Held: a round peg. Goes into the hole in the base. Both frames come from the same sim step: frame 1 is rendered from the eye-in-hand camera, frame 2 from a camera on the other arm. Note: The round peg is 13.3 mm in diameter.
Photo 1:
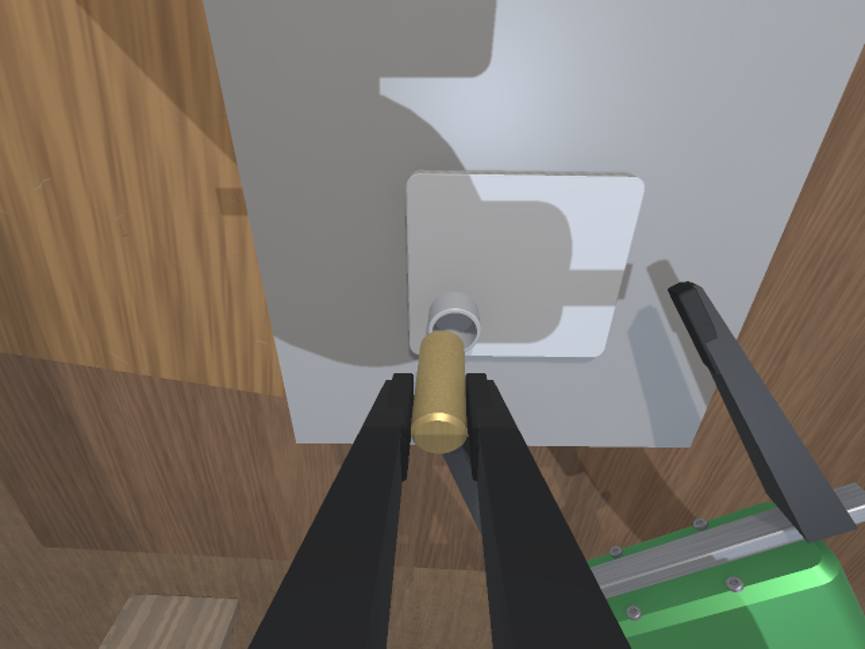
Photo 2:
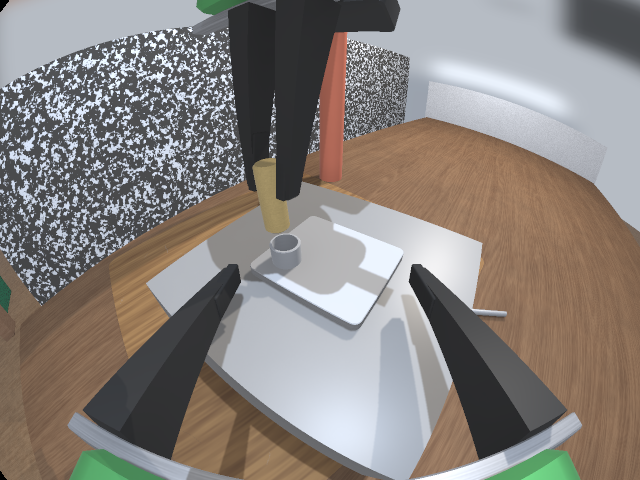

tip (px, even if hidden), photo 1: (442, 346)
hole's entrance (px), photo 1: (454, 332)
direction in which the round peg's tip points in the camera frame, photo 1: [0.03, -0.55, 0.84]
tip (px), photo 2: (277, 227)
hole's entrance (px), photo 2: (284, 242)
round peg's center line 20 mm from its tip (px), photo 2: (271, 193)
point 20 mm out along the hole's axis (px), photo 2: (281, 210)
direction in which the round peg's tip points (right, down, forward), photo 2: [0.04, 0.77, 0.64]
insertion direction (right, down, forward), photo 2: [-0.01, 0.78, 0.63]
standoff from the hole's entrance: 8.5 mm
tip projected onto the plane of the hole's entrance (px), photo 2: (279, 239)
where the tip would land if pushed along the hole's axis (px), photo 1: (442, 332)
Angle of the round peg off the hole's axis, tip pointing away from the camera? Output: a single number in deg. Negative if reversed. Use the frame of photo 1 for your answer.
-2
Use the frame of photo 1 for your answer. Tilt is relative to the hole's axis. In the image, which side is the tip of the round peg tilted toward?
Right
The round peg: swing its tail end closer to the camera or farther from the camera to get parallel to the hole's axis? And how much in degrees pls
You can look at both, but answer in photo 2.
0°
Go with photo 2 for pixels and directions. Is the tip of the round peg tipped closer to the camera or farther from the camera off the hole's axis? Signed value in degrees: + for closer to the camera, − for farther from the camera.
0
